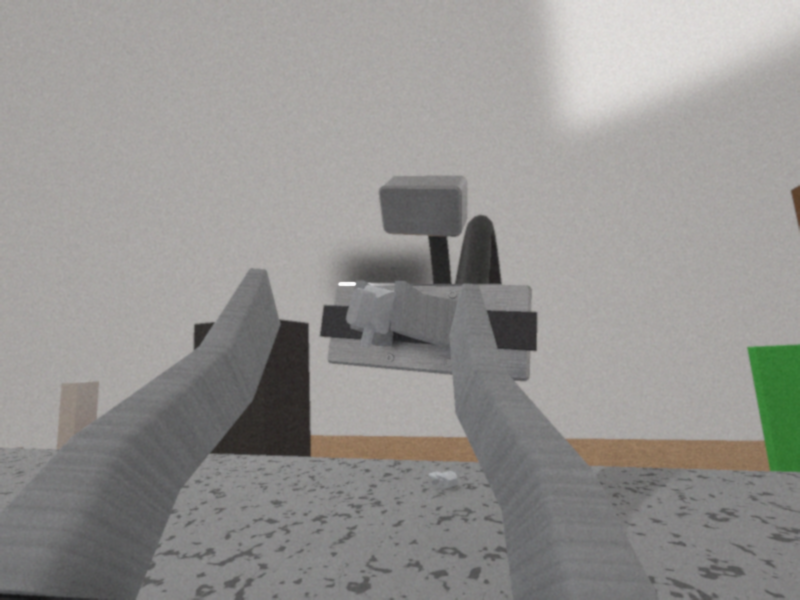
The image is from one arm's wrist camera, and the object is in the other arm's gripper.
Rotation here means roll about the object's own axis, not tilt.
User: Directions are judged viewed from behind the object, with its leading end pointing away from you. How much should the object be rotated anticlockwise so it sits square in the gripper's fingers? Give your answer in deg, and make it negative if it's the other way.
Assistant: -13
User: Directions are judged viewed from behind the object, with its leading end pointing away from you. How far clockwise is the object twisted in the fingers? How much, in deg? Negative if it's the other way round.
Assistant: -13
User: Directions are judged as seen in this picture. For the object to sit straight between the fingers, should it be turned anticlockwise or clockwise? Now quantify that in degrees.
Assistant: 13° anticlockwise
